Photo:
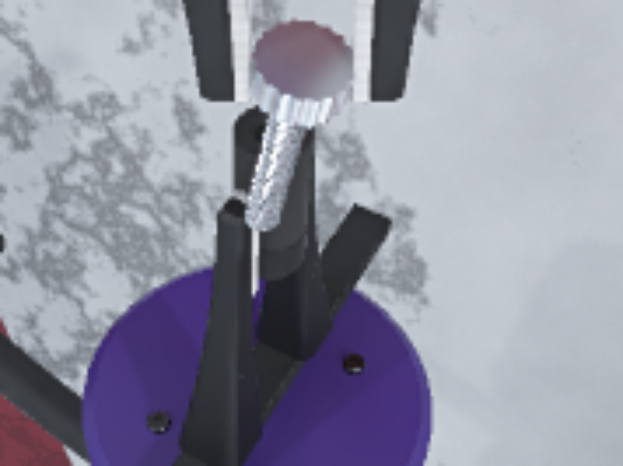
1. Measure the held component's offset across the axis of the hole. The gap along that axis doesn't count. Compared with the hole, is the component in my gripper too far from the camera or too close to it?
It's too close to the camera.

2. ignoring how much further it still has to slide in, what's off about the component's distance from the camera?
it's too close

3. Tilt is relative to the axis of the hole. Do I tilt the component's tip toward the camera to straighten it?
Yes.

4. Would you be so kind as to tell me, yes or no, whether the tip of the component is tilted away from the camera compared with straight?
Yes

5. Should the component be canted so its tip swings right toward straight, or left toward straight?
Right

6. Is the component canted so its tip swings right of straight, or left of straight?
Left

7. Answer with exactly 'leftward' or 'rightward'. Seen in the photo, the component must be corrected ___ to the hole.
rightward

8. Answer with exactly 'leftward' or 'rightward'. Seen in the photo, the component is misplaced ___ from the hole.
leftward
